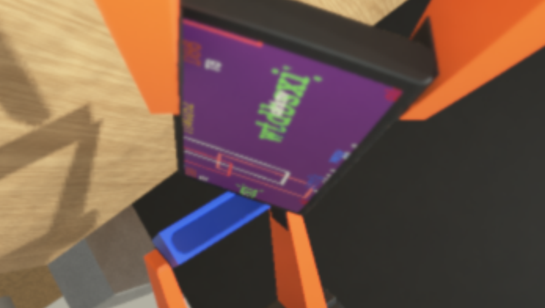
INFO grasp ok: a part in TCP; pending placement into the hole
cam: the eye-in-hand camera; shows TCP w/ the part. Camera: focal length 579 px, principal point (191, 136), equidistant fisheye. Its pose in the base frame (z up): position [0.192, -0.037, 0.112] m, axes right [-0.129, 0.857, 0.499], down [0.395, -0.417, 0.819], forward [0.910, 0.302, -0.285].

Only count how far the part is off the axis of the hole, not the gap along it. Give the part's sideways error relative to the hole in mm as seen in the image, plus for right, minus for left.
+1.2 mm
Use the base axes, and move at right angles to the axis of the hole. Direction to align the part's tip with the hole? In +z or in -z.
+z
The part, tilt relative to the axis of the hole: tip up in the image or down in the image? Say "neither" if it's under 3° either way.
neither
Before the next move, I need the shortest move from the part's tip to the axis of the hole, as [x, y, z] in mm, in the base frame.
[0.6, -4.4, 5.4]
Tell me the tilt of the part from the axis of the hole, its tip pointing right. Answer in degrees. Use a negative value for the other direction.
11
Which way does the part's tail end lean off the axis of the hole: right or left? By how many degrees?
Left, 11°
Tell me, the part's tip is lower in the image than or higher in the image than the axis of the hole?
Higher
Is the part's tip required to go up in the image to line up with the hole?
No
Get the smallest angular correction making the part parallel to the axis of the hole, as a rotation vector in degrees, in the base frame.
[-1, 6, -9]
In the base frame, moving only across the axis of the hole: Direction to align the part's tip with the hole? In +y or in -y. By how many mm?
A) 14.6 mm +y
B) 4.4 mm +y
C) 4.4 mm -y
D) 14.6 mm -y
C
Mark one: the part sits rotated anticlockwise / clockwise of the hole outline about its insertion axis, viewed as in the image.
clockwise
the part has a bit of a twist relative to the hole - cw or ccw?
cw
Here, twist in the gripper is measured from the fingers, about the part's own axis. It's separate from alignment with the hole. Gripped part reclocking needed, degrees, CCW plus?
+19°
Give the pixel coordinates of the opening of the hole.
(230, 211)
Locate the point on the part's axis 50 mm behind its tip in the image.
(258, 145)
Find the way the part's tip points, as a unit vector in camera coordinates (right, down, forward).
[0.00, 0.32, 0.95]
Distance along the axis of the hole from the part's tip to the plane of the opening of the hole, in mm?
16.8 mm
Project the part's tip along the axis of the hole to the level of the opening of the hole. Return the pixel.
(232, 194)
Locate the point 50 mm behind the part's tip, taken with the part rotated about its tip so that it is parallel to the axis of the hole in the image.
(288, 149)
